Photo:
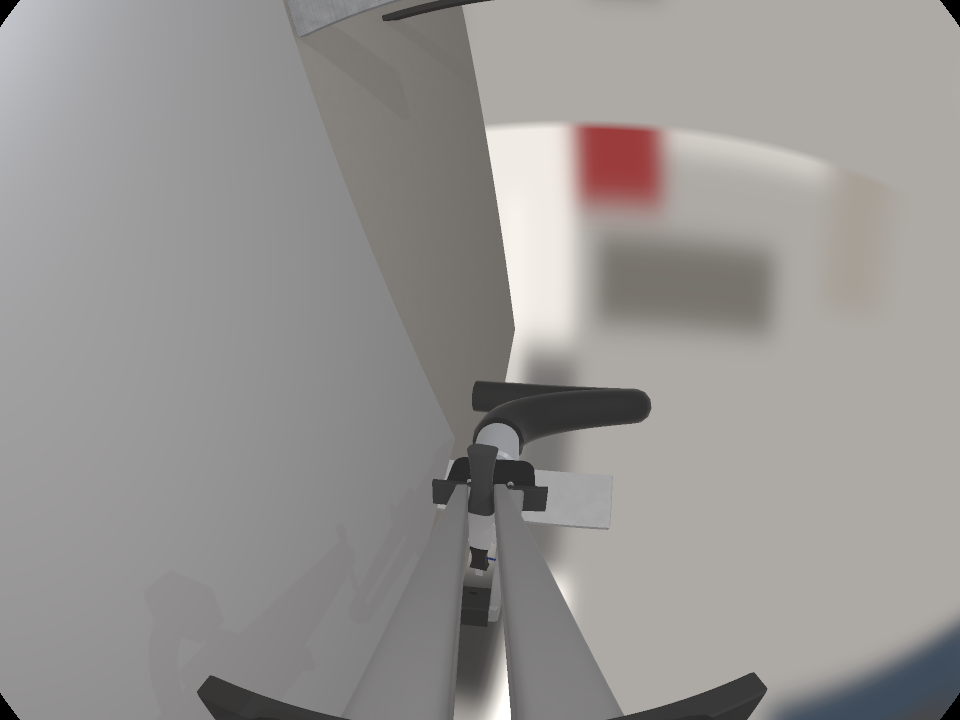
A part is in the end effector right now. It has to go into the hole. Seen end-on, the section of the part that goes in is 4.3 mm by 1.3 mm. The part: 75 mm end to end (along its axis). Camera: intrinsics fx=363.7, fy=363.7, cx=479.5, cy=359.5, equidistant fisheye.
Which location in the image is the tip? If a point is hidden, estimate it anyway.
[479, 574]

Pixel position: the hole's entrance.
[472, 592]

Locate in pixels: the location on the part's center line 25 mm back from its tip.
[480, 540]

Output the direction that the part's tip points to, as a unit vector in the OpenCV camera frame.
[-0.02, 0.98, 0.22]

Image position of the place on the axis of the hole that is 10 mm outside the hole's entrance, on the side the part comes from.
[473, 581]

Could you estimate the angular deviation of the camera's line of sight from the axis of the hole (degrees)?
42

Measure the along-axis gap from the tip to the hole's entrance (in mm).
17.0

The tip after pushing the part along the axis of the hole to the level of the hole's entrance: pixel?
[478, 595]

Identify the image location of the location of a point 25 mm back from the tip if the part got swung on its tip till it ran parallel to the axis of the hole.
[480, 539]

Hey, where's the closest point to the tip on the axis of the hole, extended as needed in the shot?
[473, 572]

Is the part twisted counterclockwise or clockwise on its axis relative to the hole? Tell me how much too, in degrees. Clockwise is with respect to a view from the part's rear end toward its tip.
Can't tell exactly from this view: probably between 49° clockwise and 5° clockwise. I'd look again from closer, or from another side.

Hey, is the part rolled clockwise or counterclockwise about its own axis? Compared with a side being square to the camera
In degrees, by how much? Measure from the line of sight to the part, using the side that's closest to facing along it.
Can't tell exactly from this view: somewhere between 44° clockwise and 1° clockwise. I'd look again from closer, or from another side.

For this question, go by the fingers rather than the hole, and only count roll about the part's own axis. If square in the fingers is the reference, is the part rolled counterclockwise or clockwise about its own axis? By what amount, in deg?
Hard to tell from this view: probably between 50° clockwise and 7° clockwise. A closer look or another angle would help.

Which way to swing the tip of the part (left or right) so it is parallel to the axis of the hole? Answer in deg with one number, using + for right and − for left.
0

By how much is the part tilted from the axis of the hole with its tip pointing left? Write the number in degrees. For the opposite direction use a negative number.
0

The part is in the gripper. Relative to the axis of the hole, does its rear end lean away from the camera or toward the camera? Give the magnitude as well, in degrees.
1° toward
